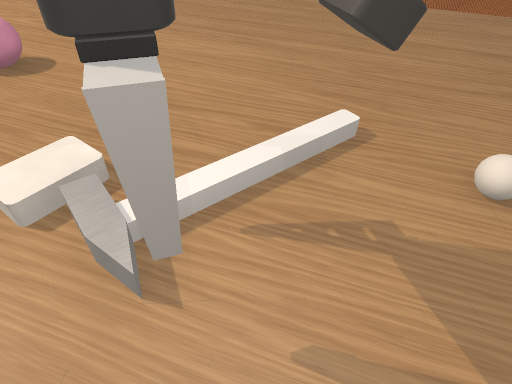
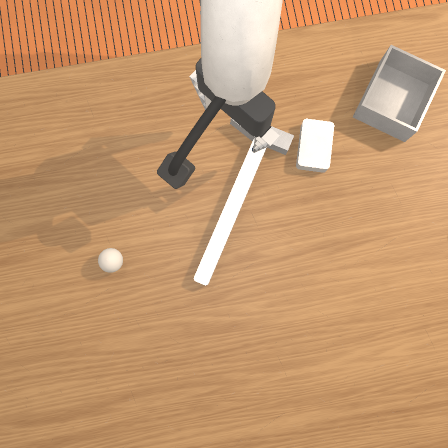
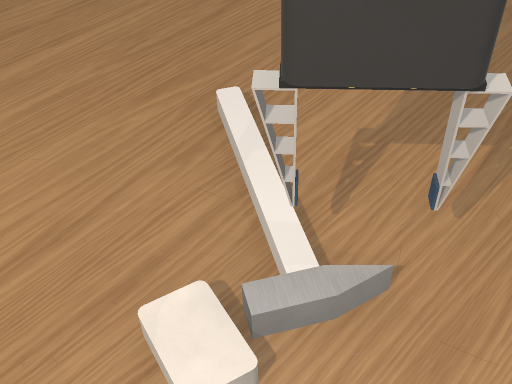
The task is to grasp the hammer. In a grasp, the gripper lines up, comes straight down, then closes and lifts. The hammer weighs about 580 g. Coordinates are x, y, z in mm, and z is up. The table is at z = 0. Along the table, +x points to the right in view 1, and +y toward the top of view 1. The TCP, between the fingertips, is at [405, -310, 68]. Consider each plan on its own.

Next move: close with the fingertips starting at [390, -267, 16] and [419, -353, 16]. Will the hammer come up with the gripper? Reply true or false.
false

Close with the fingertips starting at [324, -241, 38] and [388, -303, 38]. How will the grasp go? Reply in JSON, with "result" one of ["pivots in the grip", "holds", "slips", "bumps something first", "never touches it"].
{"result": "never touches it"}
